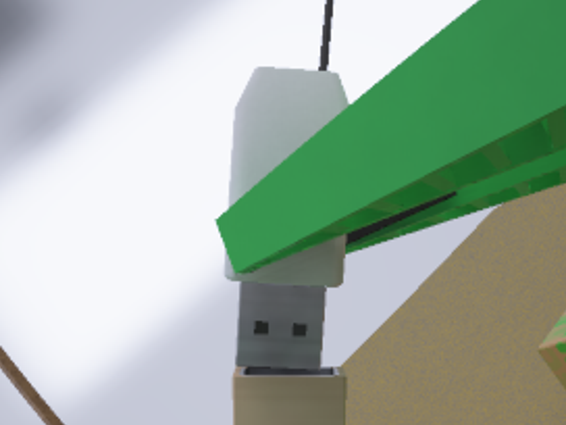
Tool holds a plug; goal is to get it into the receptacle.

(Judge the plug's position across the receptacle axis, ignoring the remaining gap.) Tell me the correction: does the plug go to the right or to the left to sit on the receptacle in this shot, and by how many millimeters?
To the right, 1.6 millimeters
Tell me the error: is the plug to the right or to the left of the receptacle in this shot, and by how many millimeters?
To the left, 1.6 millimeters
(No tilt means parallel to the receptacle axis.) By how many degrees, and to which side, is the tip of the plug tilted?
4° to the left
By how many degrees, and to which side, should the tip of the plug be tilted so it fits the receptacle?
4° to the right
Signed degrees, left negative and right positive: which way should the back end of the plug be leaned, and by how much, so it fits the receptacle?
-4°
